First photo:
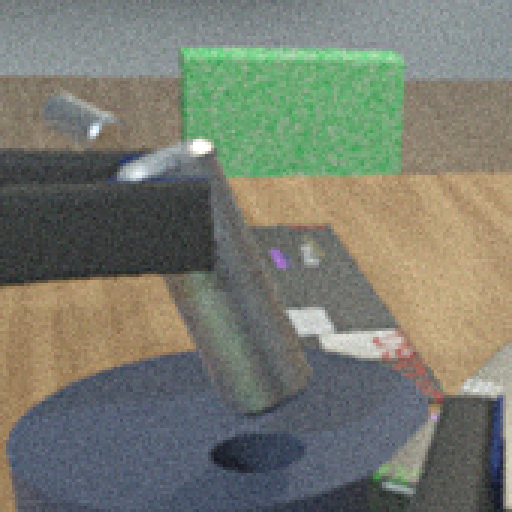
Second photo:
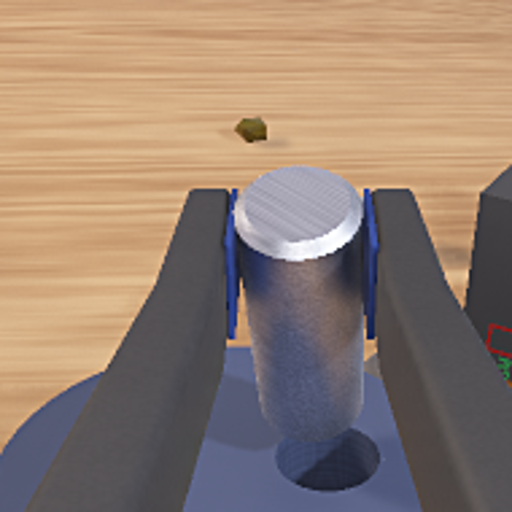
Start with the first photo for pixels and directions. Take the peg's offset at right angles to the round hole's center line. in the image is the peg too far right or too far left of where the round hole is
too far right

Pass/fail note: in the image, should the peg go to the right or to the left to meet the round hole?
To the left

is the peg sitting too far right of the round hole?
yes

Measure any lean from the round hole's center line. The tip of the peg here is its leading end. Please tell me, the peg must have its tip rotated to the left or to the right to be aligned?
To the left.

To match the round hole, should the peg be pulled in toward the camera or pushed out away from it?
Pulled in
